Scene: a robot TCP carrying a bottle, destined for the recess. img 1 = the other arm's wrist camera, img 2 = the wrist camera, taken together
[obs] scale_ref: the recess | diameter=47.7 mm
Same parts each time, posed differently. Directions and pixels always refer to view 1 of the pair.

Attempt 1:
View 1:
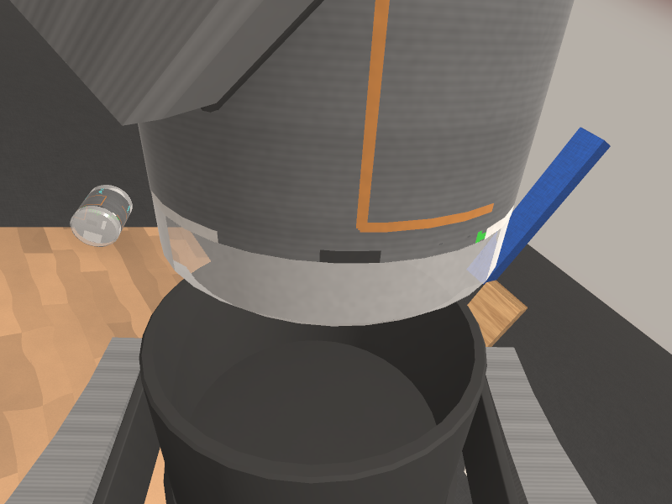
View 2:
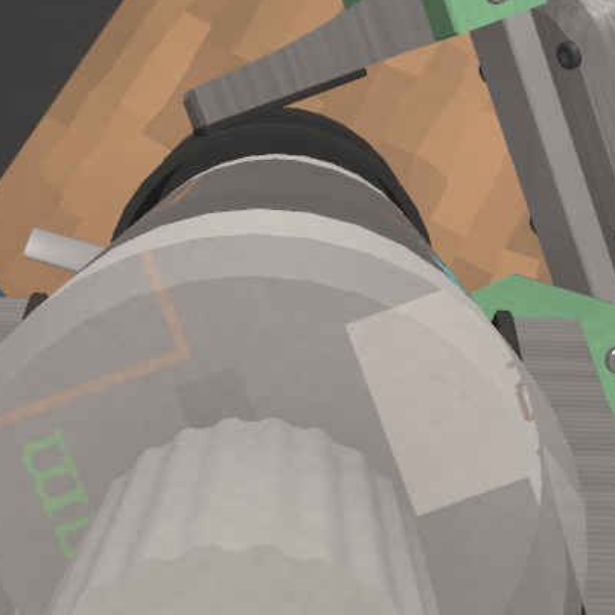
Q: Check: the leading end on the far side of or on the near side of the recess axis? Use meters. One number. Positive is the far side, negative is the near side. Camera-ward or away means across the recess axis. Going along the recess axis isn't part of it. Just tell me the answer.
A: -0.0018

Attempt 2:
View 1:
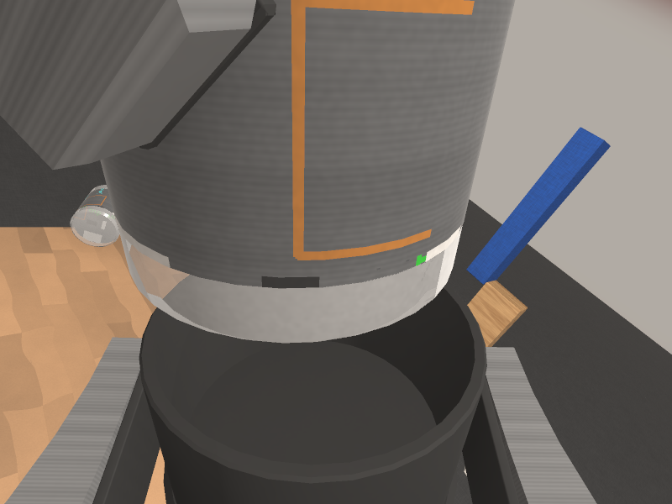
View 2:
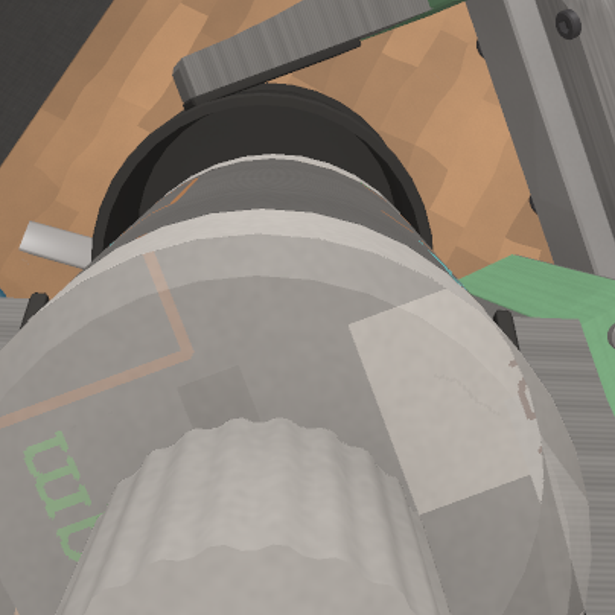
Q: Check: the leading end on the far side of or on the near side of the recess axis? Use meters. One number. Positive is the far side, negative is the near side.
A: -0.0007
